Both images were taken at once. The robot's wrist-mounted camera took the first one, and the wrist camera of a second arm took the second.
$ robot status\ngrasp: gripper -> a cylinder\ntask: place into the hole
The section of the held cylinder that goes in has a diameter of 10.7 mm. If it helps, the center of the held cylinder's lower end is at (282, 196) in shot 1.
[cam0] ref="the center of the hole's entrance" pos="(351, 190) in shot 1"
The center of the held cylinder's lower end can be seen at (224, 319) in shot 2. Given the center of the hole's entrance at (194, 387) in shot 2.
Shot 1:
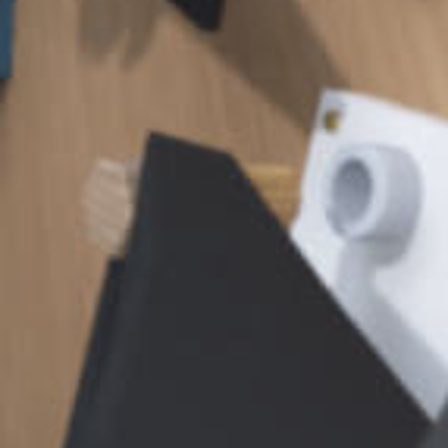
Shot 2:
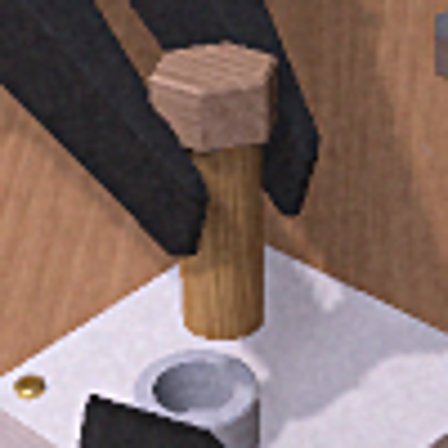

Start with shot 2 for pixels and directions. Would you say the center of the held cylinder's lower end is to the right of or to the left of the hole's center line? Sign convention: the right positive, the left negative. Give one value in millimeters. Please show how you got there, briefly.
Tip at (224, 319), hole at (194, 387)
Gap along the axis ≈ 11.6 mm
Pushed straight in, it lands at (228, 387)
Its miss has a component of 34.0 px to the right
Scale that way ≈ 7.37 px/mm
Offset = 34.0 / 7.37 = 4.6 mm
So: +4.6

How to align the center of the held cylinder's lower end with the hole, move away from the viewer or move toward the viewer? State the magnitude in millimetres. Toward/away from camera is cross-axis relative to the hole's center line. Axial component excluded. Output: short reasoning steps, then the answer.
Shot 2: tip at (224, 319), hole at (194, 387)
Shot 1: tip at (282, 196), hole at (351, 190)
Let g be the gap along the axis, d the offset away from shot 2's camera, and s the offset to the right in shot 2
s ≈ 4.6 mm
In shot 2 it looks 8.5 mm out along the axis: 0.77 g + 0.64 d - 0.01 s = 8.5
In shot 1 it looks 11.6 mm out along the axis: 0.77 g - 0.36 d + 0.53 s = 11.6
Solving: g = 11.6 mm, d = -0.6 mm
So: away, 0.6 mm

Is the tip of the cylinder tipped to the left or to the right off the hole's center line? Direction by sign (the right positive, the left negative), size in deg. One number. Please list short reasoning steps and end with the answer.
Tip at (224, 319)
30 mm back along its center line: (215, 97)
If it were straight, that would be at (209, 111)
The difference has a component of 6.9 px to the right
At about 8.61 px/mm, that's 6.9 / 8.61 = 0.8 mm
Its tail end leans asin(0.8 / 30) = 2° that way, so its tip points to the left
So: -2

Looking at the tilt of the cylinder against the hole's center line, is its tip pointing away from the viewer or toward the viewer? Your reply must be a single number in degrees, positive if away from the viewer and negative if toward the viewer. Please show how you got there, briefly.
If it were straight, the cylinder would be seen about 53° from end-on
It's seen about 59° from end-on
Its tail end leans 59 - 53 = 6° away from the viewer, so its tip points toward the viewer
So: -6
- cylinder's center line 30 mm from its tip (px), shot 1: (127, 206)
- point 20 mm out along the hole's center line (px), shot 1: (256, 181)
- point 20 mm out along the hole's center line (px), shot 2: (183, 266)
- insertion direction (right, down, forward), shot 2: [0.05, 0.71, 0.70]
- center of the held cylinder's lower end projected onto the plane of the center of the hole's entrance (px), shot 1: (335, 201)
